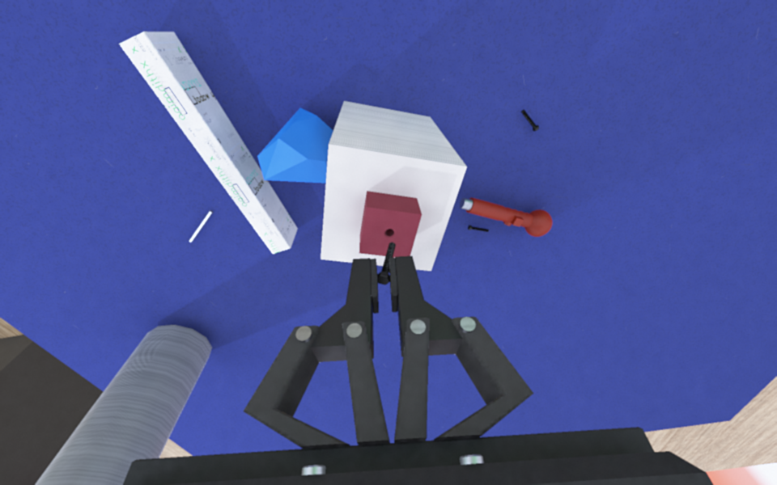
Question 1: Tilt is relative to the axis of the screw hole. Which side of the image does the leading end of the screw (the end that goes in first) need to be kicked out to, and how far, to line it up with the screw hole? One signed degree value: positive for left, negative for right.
13°
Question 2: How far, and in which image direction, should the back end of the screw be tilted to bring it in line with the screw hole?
13° to the right
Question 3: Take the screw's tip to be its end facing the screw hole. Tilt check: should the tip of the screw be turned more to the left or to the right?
left
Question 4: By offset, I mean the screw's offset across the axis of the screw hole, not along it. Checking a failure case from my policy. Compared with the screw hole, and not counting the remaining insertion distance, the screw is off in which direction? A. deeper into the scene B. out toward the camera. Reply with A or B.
B
